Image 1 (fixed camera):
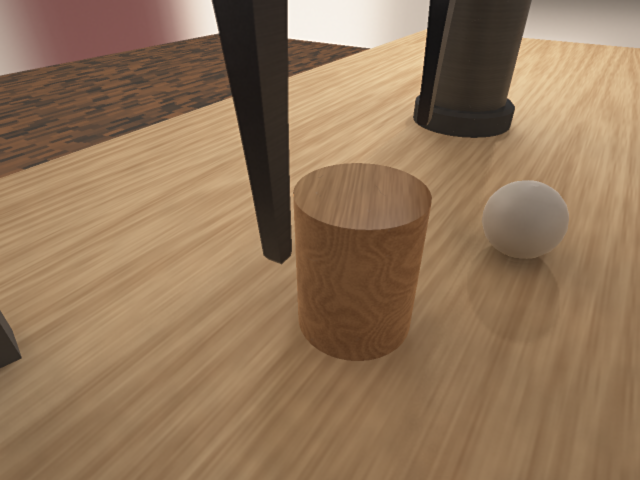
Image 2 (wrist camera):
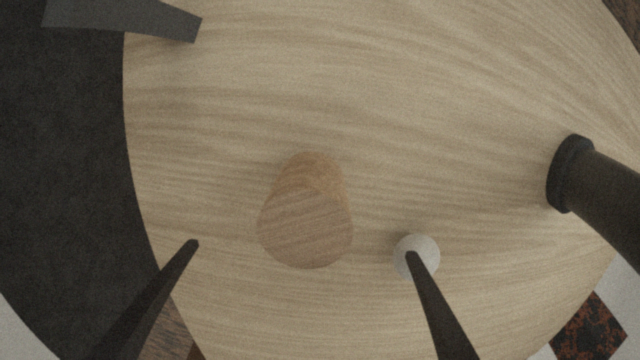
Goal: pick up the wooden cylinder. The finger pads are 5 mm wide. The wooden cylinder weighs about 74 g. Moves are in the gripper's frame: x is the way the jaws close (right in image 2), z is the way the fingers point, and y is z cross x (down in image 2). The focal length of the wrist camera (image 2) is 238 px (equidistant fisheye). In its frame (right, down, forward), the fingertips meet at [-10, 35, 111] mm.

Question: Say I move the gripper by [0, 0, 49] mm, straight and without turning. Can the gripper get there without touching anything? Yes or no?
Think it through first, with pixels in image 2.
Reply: Path of the gripper's tip: [298, 252] to [305, 204]
Height above the table: 73 mm to 24 mm
Nothing is in the way.
Answer: Yes
